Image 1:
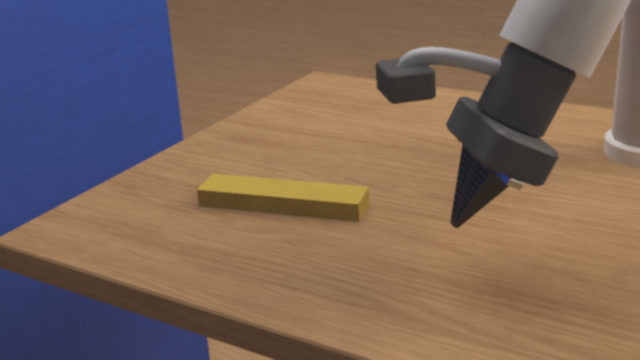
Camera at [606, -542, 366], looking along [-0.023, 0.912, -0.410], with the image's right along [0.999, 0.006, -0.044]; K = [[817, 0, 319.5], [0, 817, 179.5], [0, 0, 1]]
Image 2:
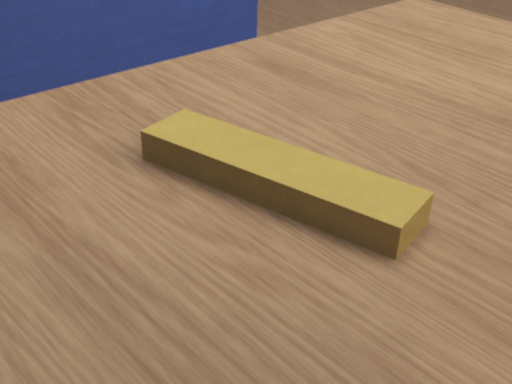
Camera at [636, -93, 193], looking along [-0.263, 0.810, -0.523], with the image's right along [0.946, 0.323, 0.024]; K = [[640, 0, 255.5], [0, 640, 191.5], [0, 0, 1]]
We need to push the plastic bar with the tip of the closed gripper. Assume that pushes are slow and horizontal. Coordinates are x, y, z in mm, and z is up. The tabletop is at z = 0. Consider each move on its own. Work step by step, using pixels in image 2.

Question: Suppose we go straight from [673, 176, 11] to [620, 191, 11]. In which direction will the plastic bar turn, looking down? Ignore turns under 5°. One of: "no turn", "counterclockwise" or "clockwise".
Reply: Center of mass: [275, 174]
Path: [503, 255] to [397, 217]
The line of the push goes through the center of mass.
That leaves almost no lever to turn it.
Answer: no turn

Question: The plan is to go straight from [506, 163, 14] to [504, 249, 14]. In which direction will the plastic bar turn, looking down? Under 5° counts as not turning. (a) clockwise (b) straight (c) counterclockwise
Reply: Center of mass: [275, 174]
Path: [171, 196] to [226, 128]
Looking along the push, its line passes 43 mm left of the center of mass.
Pushing on the left turns it clockwise.
Answer: a
